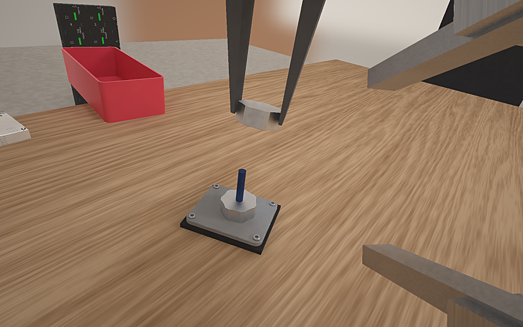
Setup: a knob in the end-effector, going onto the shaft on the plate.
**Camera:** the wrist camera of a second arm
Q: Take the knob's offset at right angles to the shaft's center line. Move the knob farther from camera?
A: Yes
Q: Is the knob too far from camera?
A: No
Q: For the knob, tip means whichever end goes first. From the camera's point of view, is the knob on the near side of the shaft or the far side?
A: The near side.
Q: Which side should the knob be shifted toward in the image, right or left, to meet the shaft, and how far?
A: Left, 7.4 mm
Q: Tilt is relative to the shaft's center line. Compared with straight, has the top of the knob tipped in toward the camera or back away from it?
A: It has tipped 9.5 degrees back away from the camera.
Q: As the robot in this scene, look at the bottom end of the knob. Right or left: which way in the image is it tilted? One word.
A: left
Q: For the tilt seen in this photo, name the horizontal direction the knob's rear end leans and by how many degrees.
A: Right, 6.2°
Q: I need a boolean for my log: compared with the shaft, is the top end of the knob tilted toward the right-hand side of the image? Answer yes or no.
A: yes
